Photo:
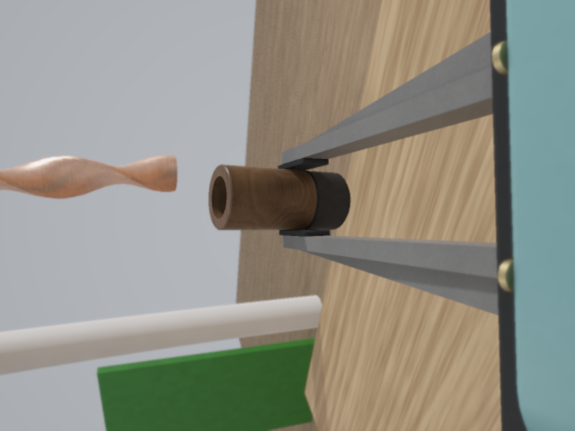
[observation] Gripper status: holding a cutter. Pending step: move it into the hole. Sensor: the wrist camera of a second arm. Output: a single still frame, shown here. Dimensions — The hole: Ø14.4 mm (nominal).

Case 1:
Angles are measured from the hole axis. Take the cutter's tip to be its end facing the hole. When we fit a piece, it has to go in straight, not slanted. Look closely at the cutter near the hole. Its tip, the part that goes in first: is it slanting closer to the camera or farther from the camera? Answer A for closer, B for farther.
B
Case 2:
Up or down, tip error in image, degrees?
Up 6°
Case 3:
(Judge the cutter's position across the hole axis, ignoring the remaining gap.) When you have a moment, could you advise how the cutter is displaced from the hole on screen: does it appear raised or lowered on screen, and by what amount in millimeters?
Raised, 7 mm
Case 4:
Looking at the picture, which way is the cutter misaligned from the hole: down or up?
Up
